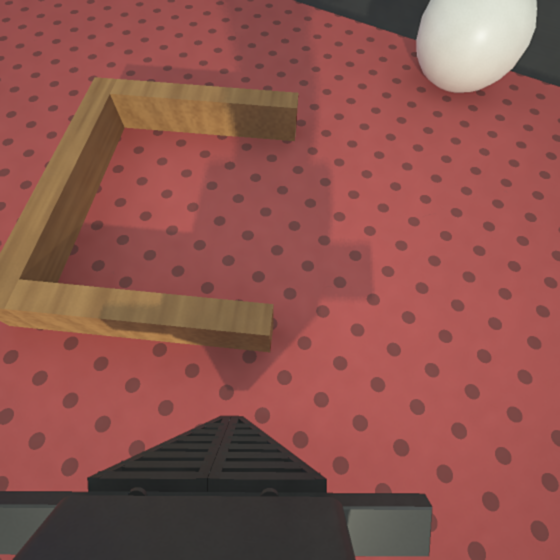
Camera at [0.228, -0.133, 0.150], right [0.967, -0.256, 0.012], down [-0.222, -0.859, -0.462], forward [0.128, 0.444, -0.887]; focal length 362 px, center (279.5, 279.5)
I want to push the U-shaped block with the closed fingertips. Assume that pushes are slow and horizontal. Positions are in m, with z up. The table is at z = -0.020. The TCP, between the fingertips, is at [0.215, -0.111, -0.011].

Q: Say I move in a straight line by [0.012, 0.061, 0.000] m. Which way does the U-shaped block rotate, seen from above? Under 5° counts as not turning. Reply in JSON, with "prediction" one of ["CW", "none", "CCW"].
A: {"prediction": "CCW"}

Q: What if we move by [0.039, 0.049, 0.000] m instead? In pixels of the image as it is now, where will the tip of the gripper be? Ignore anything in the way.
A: [290, 295]

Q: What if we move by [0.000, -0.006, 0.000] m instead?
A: [234, 435]

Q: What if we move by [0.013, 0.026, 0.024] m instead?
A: [244, 336]

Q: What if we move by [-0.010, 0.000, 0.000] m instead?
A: [208, 426]
